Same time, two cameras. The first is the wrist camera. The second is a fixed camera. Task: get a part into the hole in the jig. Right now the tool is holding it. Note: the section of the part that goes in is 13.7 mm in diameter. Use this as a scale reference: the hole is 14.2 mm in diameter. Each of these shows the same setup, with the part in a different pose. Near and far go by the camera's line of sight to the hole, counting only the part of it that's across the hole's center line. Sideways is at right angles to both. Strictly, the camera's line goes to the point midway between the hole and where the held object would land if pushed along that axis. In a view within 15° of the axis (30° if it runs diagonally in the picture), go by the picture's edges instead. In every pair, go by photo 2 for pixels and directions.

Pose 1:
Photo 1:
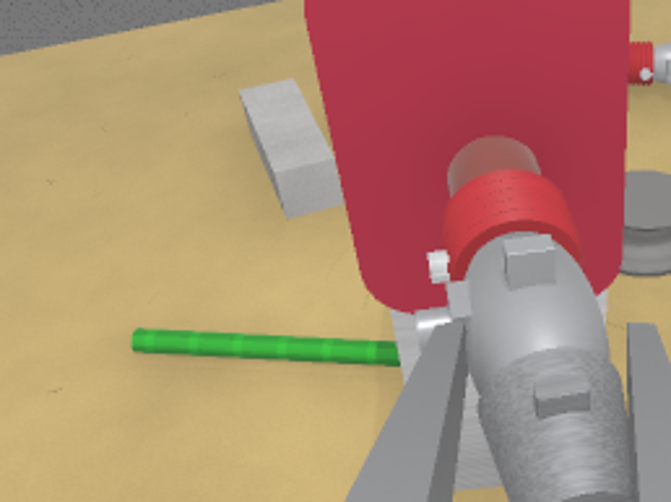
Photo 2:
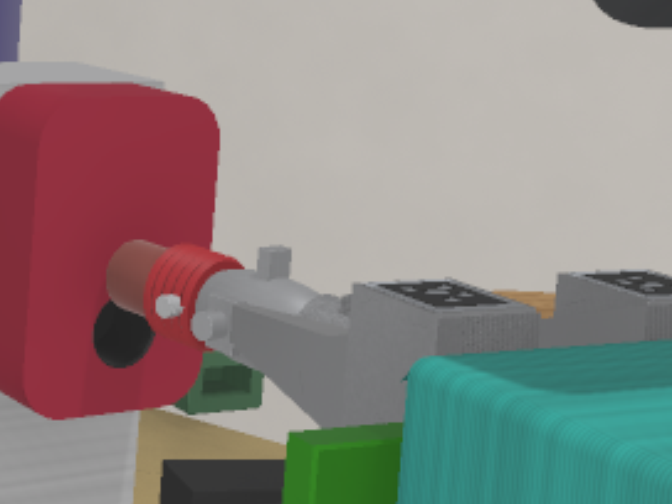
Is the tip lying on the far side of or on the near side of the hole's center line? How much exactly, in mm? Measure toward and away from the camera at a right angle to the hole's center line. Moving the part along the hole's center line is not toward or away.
Near side, 5 mm
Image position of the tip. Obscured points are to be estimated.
(130, 273)
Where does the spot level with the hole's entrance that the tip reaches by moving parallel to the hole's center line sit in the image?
(127, 272)

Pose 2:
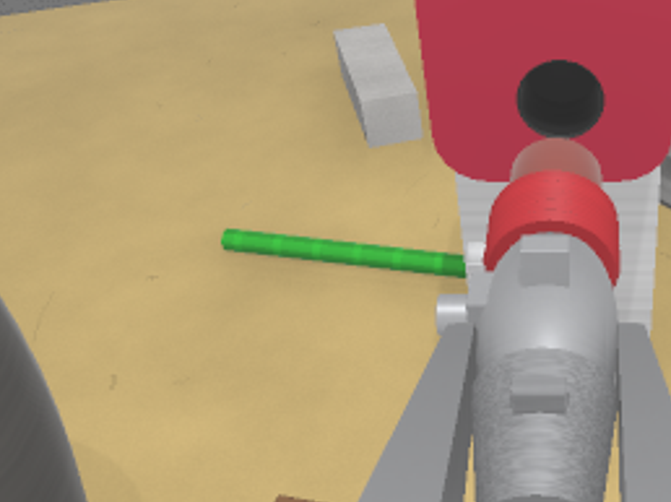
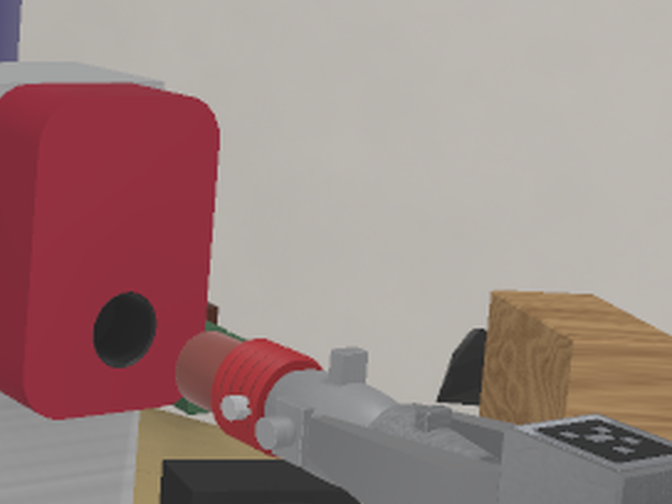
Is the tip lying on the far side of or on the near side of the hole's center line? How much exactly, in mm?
0 mm
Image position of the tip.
(203, 366)
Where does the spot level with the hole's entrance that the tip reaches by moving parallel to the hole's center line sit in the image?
(124, 330)

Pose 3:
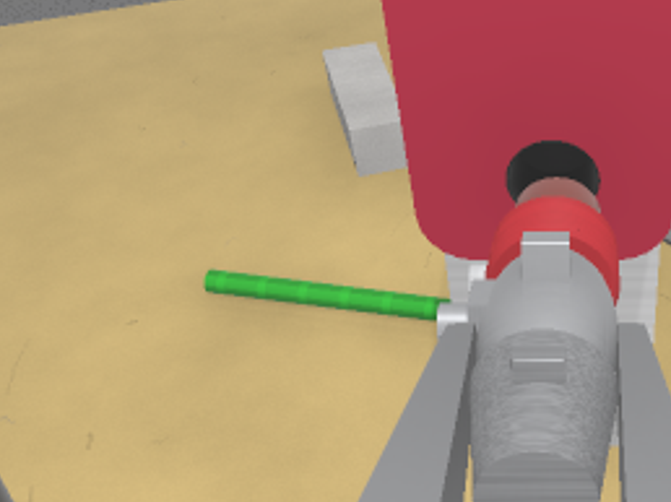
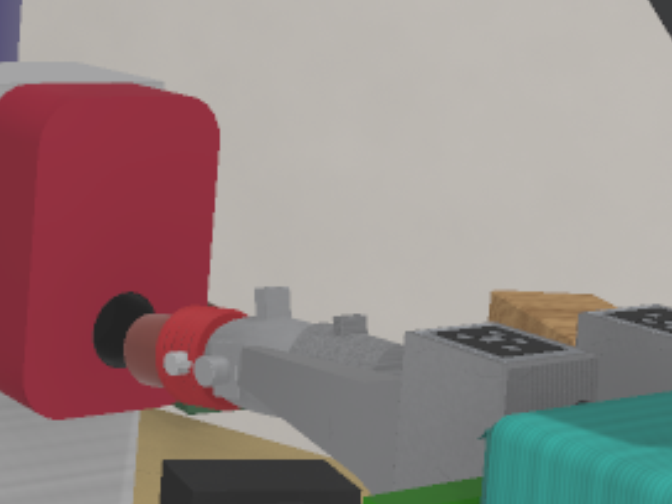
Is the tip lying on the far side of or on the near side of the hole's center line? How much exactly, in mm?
Far side, 2 mm
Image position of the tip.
(151, 349)
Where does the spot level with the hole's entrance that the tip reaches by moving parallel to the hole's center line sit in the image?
(128, 338)
